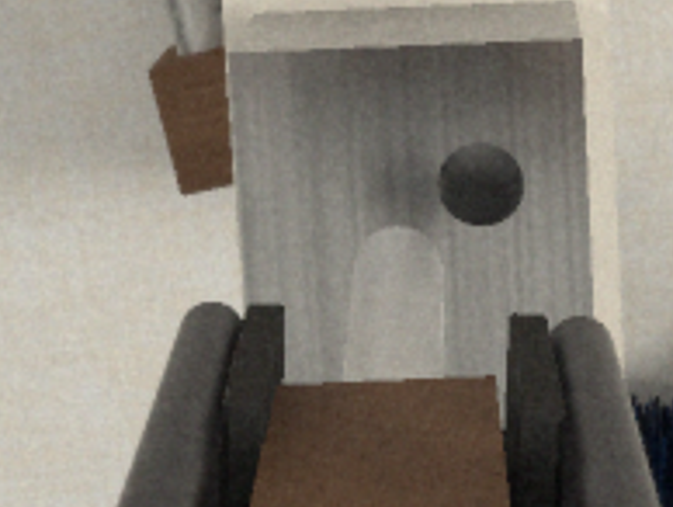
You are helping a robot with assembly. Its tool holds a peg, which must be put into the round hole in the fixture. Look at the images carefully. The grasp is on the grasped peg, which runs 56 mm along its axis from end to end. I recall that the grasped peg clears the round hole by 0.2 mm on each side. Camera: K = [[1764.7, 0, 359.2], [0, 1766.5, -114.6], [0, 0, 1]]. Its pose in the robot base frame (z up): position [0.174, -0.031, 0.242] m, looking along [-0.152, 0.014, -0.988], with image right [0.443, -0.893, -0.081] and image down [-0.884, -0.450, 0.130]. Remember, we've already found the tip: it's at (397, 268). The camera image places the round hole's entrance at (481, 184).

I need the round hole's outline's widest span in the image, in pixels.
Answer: 87
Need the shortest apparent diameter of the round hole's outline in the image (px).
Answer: 83
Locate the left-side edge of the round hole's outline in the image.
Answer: (438, 179)
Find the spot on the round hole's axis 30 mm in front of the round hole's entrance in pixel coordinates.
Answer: (475, 311)
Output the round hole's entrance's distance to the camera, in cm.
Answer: 15.6 cm
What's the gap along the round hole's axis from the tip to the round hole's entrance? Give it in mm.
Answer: 10.4 mm
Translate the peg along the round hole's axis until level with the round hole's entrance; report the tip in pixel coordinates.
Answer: (404, 227)
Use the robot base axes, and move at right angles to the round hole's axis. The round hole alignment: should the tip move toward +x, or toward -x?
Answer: +x
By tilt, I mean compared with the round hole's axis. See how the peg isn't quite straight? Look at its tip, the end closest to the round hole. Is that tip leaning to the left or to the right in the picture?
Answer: Left
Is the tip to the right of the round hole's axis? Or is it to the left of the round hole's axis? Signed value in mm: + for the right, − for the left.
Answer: -6.2
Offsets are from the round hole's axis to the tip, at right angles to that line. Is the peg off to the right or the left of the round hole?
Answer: It's off to the left.
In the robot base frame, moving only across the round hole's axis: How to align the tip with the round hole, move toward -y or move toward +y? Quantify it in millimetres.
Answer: 4.1 mm -y
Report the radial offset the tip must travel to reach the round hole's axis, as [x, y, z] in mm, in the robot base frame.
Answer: [6.6, -4.1, 0.0]
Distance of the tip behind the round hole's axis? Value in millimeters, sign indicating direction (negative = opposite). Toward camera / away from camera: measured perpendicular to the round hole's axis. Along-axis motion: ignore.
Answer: 4.7
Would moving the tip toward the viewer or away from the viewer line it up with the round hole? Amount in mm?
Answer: 4.7 mm toward
